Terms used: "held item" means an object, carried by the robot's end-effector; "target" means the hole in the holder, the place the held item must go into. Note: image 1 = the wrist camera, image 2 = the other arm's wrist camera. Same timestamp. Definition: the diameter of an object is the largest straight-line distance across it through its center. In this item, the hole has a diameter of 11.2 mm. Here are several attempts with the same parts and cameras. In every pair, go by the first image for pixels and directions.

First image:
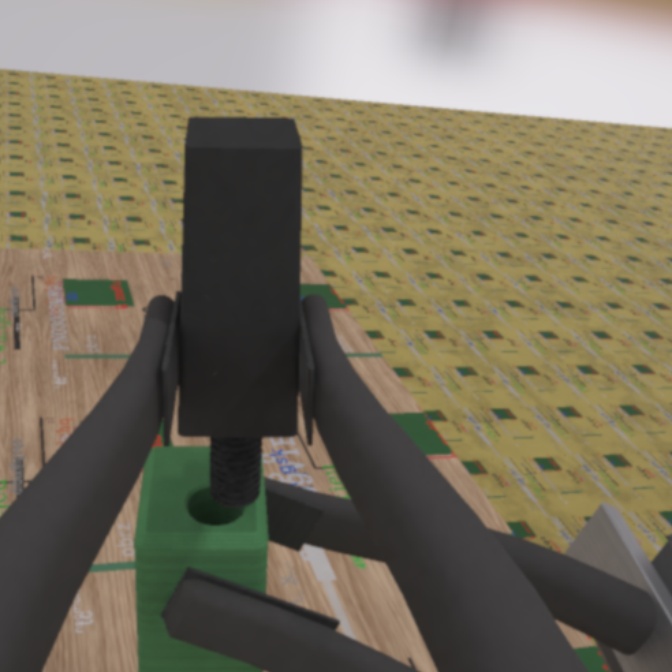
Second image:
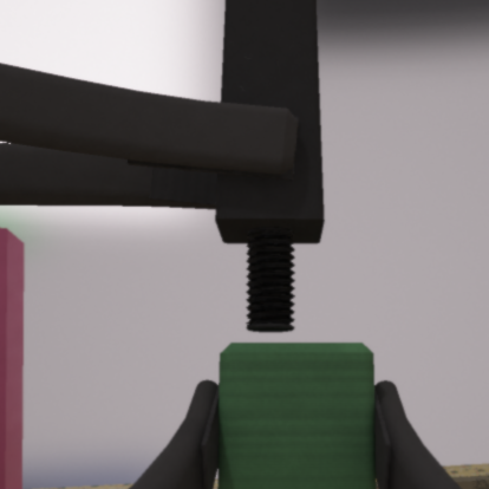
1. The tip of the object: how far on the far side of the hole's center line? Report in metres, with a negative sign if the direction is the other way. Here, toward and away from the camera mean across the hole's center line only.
0.000
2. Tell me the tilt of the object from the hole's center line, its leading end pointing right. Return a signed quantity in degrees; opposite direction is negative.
0
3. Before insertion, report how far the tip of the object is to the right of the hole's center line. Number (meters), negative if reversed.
0.004
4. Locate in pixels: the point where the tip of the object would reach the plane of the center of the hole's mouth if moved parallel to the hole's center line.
(234, 503)
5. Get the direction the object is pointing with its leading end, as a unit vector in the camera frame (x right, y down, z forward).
[-0.02, 0.93, 0.36]
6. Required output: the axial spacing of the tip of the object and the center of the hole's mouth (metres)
0.003 m

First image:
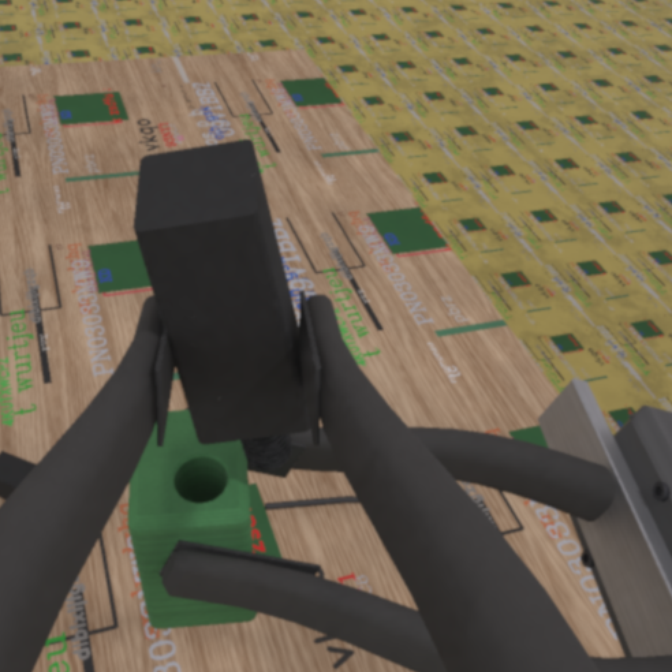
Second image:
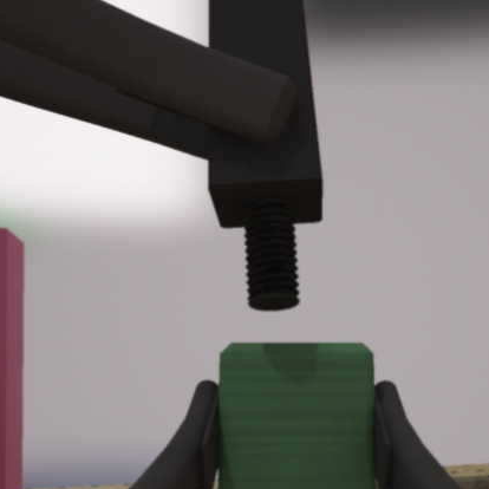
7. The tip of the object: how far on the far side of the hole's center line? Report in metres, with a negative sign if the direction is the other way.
0.000
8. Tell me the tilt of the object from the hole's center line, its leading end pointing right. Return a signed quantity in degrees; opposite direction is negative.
8
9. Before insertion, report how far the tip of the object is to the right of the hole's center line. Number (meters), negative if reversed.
0.014
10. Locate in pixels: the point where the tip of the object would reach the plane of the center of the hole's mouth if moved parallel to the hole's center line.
(269, 469)
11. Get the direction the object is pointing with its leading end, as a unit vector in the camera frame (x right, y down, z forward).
[0.17, 0.75, 0.64]
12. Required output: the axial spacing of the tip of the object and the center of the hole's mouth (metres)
0.006 m
